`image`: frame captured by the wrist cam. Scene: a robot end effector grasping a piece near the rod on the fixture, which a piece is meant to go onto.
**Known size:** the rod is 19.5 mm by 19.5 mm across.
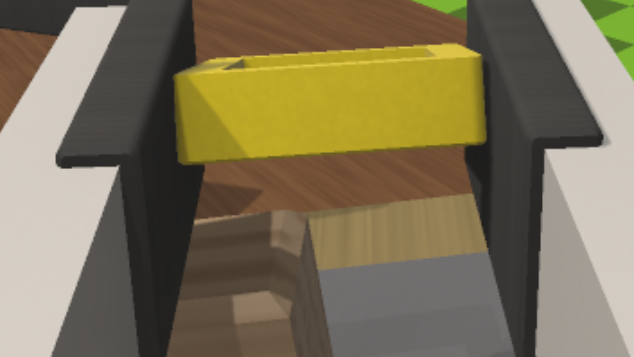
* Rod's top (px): (204, 255)
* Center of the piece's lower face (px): (336, 135)
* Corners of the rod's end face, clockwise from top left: (148, 225), (285, 209), (268, 290), (112, 308)
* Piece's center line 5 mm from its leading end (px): (334, 87)
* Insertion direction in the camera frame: [0.12, 0.93, 0.34]
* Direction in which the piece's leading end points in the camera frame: [0.06, 1.00, 0.01]
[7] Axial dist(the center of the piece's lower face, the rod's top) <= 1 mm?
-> No
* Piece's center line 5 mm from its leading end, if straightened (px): (329, 91)
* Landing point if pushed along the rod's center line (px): (353, 234)
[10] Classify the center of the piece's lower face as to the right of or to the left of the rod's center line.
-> Right
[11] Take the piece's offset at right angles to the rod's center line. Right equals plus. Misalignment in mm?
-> 16 mm
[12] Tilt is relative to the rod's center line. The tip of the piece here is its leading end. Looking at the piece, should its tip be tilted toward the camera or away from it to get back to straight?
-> away
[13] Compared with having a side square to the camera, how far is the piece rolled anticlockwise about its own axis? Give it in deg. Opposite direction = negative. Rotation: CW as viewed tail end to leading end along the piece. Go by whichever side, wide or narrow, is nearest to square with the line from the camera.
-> -1.7
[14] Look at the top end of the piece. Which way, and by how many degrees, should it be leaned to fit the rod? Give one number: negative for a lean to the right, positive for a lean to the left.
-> +7.3°
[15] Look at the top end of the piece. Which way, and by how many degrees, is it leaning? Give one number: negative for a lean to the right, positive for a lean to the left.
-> -7.3°
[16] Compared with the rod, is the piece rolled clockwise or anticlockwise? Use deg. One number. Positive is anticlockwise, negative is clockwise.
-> +4.5
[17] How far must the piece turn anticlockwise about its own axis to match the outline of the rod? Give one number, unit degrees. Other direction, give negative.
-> -4.5
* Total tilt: 19.6°
